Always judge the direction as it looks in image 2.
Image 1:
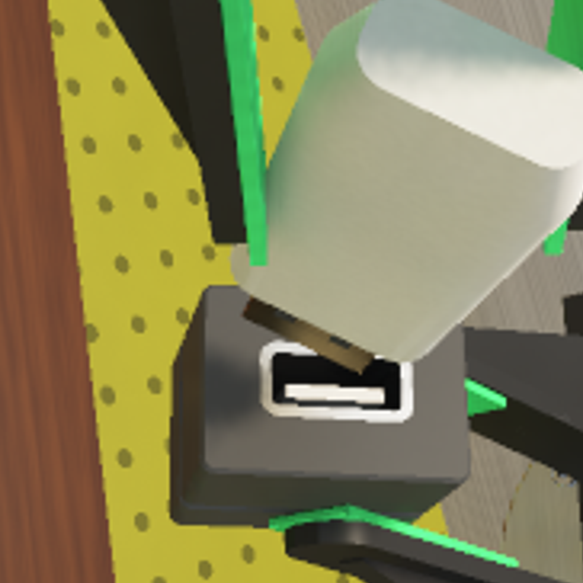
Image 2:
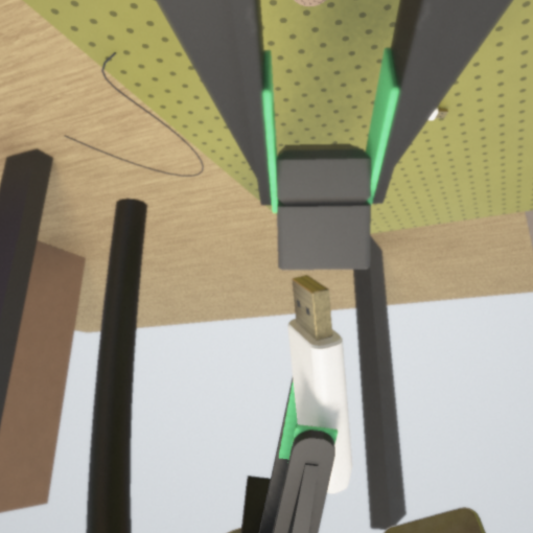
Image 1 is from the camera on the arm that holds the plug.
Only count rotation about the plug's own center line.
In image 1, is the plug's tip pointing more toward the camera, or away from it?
Away
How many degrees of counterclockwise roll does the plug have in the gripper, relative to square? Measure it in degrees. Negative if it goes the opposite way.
+25
